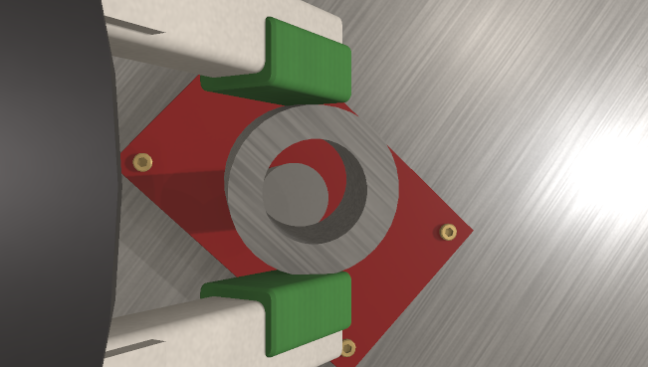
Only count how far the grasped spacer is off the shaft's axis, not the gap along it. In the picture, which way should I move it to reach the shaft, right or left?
right
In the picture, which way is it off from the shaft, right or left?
left
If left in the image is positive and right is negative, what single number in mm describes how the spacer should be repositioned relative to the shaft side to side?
-2.2 mm
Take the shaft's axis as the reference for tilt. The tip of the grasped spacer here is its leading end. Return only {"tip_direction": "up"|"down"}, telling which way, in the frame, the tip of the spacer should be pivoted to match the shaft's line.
{"tip_direction": "down"}
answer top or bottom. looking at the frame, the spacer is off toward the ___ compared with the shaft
top
